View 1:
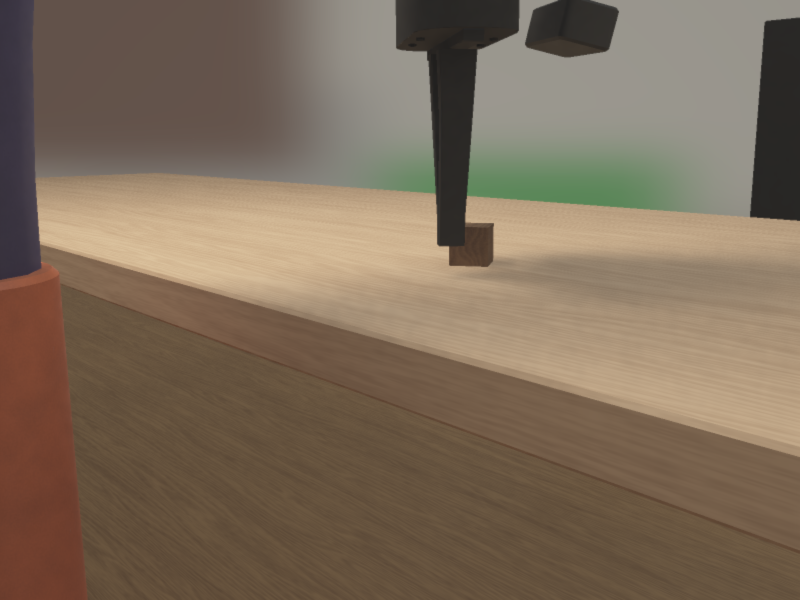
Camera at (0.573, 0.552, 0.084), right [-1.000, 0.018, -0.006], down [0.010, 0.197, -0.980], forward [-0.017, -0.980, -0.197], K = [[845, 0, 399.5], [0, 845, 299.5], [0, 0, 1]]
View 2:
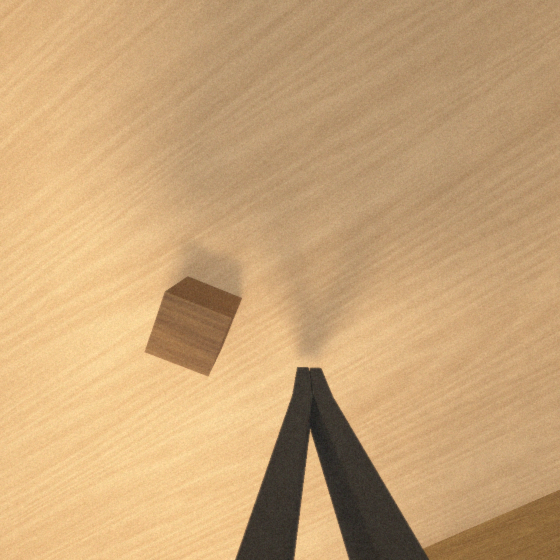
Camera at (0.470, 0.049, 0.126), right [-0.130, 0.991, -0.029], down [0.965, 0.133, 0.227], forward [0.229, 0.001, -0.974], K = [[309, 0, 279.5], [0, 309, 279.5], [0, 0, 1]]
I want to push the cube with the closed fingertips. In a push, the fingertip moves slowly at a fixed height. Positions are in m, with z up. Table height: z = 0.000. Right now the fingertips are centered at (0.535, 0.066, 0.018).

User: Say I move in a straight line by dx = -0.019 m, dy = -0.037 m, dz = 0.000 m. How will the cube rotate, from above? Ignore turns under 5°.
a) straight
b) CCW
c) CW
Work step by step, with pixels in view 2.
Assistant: The push goes from (308, 384) to (217, 326).
In view 2, it goes mostly left.
The center of mass is at (197, 322). Projected to the push's height, it's at (192, 328).
The push's line passes above the center of mass.
Pushing left, above the center of mass, turns it counterclockwise.
Answer: b
